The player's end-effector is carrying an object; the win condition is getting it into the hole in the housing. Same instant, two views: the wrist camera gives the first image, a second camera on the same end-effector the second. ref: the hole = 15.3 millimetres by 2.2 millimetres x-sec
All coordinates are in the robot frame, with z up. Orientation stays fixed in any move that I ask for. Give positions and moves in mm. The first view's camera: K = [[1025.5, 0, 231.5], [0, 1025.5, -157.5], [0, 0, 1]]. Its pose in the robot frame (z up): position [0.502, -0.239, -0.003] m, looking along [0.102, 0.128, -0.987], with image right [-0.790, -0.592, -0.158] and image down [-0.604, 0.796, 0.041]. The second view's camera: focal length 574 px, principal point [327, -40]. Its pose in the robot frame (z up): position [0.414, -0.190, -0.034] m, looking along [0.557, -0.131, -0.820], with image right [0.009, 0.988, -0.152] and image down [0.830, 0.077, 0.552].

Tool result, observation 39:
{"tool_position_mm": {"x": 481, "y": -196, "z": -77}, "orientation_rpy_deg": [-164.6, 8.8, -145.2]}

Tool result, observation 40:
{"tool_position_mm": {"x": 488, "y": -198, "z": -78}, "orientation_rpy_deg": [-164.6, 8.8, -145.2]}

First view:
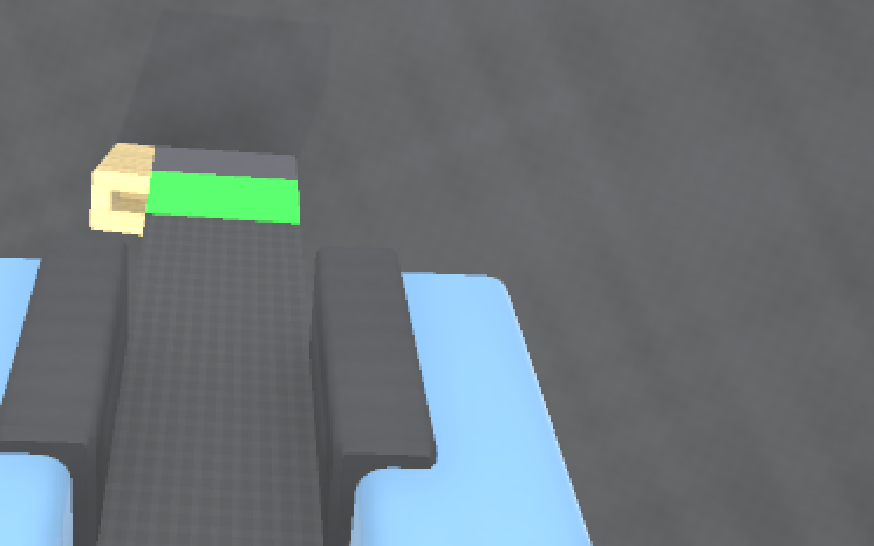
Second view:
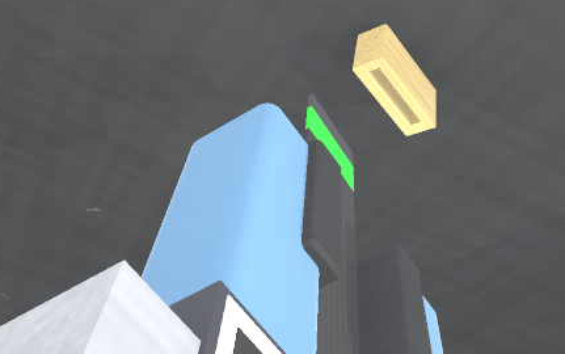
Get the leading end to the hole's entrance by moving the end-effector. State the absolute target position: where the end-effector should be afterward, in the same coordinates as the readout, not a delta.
{"x": 488, "y": -187, "z": -85}
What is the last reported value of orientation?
[-164.6, 8.8, -145.2]
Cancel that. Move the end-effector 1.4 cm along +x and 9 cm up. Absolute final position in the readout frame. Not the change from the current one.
{"x": 502, "y": -198, "z": 12}
